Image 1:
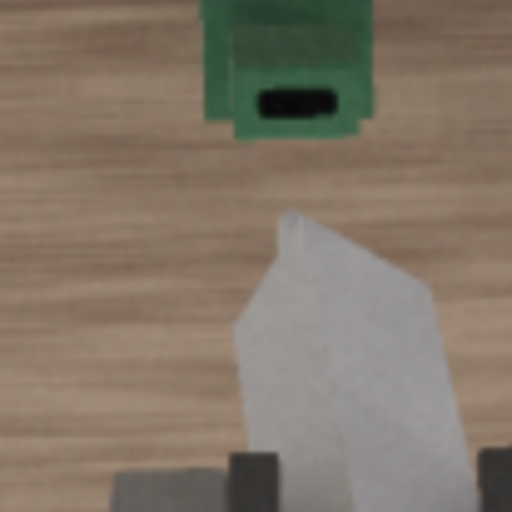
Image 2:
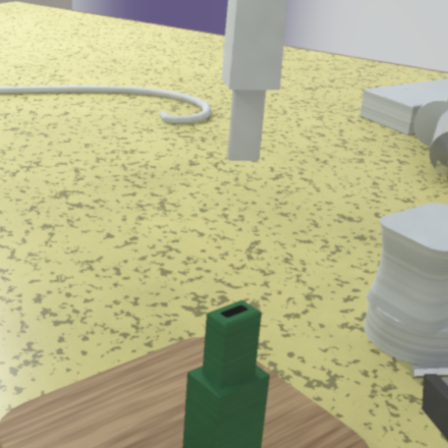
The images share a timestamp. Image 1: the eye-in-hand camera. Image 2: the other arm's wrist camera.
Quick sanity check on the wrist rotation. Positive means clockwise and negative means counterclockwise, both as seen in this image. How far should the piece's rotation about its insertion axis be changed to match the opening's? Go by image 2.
-31.7°
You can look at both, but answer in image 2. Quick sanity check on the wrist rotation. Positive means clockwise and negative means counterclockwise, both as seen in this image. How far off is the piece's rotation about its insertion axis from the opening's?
31.7°
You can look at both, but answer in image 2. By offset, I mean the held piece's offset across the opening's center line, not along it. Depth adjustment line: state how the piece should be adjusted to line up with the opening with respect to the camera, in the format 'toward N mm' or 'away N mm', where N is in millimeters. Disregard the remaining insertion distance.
toward 1 mm
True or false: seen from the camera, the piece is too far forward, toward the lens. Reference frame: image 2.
False
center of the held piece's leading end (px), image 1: (318, 241)
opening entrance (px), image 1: (297, 103)
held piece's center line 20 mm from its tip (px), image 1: (338, 349)
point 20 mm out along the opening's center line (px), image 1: (311, 177)
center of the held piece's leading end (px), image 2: (243, 158)
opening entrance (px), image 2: (234, 311)
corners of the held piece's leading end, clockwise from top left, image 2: (226, 156), (257, 156), (260, 160), (228, 160)
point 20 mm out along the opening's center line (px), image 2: (243, 212)
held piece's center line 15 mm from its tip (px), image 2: (250, 71)
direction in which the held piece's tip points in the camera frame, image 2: [-0.03, 0.91, 0.41]
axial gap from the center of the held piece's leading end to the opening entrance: 30 mm
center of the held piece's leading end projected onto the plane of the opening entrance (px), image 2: (229, 307)
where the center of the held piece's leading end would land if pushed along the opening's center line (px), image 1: (296, 121)
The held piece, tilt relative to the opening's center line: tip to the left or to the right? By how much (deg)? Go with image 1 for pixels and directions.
0.0°
